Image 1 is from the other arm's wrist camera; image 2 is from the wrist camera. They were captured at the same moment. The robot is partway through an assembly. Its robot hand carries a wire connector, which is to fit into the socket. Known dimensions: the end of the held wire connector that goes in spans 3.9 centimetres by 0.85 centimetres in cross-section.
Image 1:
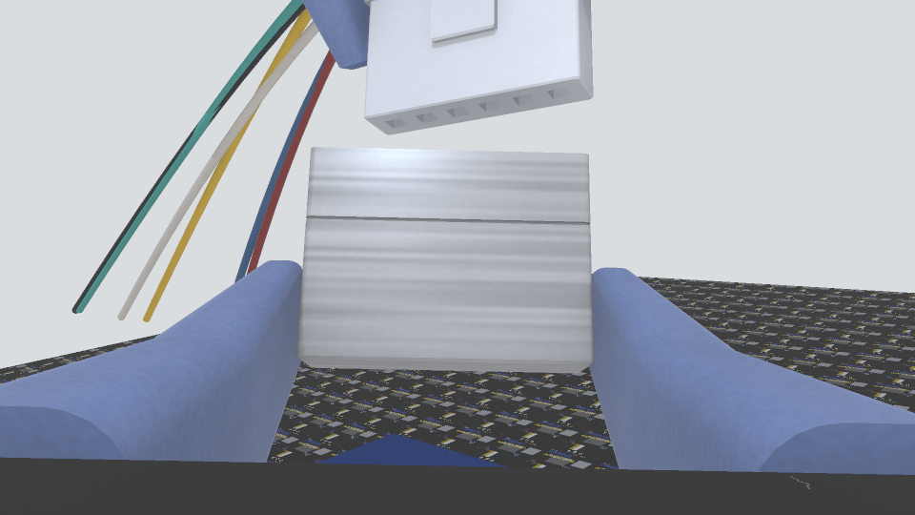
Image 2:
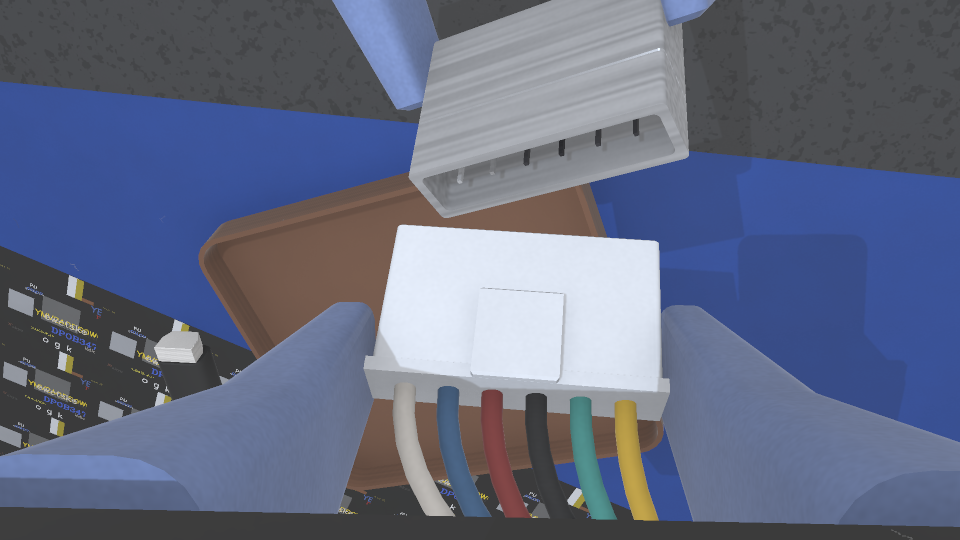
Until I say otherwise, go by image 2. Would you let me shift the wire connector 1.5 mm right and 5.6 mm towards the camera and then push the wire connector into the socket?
No. Turn the wire connector 26.3° counterclockwise, as seen from its back end. Then make that move, and slide it straight in.

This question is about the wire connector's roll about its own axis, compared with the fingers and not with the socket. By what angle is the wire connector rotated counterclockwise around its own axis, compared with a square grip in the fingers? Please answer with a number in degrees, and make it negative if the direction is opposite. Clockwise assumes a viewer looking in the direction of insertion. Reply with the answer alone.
-0.3
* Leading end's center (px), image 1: x=474, y=109
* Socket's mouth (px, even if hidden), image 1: x=449, y=164
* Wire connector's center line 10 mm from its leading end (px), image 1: x=475, y=55
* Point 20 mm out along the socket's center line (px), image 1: x=452, y=50
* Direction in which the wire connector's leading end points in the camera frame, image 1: [-0.02, 0.97, -0.25]
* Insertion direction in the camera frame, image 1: [-0.02, 0.97, -0.25]
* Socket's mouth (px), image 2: x=543, y=166
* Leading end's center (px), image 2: x=526, y=247
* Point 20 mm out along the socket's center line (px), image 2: x=535, y=273
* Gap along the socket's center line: 11.6 mm
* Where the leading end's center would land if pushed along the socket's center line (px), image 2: x=531, y=189
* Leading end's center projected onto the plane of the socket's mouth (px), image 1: x=473, y=174
